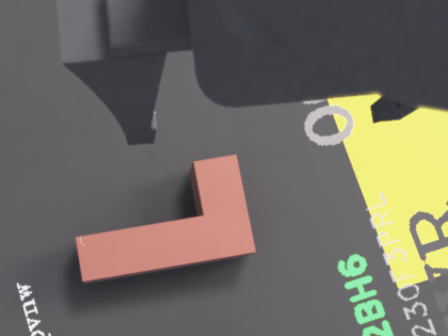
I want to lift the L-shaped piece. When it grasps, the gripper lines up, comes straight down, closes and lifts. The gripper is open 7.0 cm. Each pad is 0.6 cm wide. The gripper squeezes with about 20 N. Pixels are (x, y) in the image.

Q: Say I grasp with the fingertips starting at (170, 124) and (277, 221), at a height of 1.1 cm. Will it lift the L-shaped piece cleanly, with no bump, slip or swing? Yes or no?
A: No
